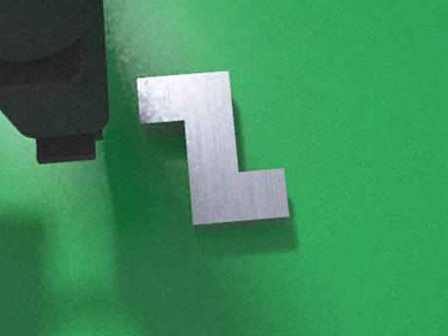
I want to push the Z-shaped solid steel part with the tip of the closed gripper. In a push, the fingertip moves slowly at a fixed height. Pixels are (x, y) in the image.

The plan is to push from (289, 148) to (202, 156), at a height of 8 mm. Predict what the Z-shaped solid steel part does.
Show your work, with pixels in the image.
In the image, it goes mostly left.
The center of mass is at (211, 153).
The push's line passes through the center of mass.
Pushing left, through the center of mass, slides it with almost no turn.
Answer: It slides along with almost no turn.
